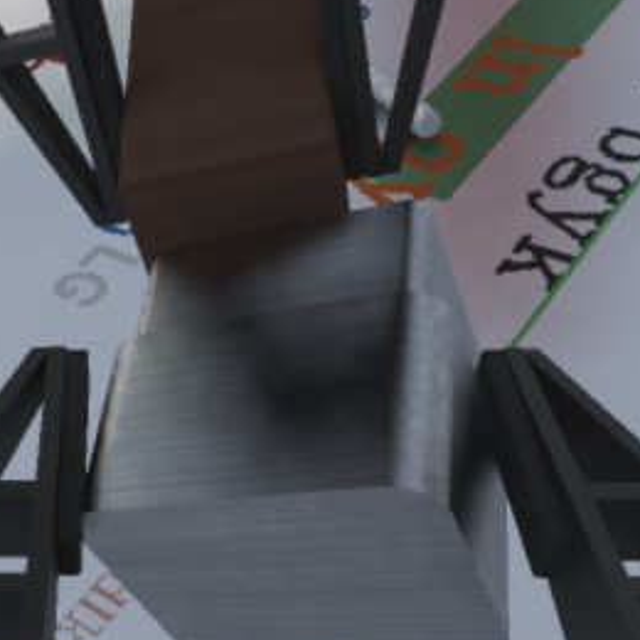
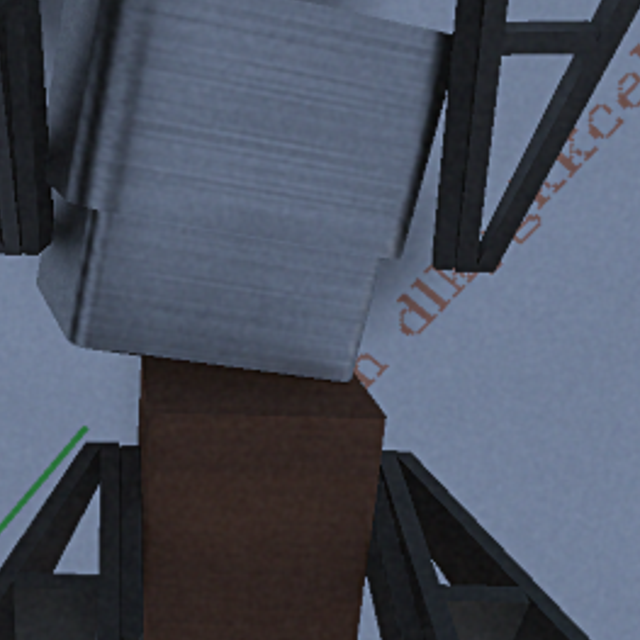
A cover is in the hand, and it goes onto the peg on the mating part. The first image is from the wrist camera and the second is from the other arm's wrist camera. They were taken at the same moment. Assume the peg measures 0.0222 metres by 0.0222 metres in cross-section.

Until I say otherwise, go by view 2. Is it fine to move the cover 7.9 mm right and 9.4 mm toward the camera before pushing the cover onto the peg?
No. Tilt the cover's rear end 8 deg left and 3 deg toward the camera, pivoting on its leading end. Turn it 10 deg clockwise, as seen from its rear end. Then make that move, and push it straight on.

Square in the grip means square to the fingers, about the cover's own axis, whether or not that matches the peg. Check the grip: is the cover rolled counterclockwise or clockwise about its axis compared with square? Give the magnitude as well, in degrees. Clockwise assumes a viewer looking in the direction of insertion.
Counterclockwise, 26 deg

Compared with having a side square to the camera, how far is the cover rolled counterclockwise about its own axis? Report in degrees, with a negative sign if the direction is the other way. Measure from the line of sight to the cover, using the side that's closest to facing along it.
+16
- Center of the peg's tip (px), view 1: [243, 244]
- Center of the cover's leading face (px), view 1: [323, 316]
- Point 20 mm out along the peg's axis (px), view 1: [248, 389]
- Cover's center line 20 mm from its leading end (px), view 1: [307, 469]
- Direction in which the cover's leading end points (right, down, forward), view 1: [0.19, -0.80, 0.56]
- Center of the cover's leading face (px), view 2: [181, 330]
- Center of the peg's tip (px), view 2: [253, 380]
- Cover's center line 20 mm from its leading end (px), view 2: [220, 143]
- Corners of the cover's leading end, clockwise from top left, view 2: [33, 282], [265, 317], [357, 386], [68, 347]
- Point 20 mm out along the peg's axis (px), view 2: [270, 178]
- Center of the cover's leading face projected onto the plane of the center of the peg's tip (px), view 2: [179, 351]
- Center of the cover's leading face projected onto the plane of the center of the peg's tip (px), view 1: [322, 300]
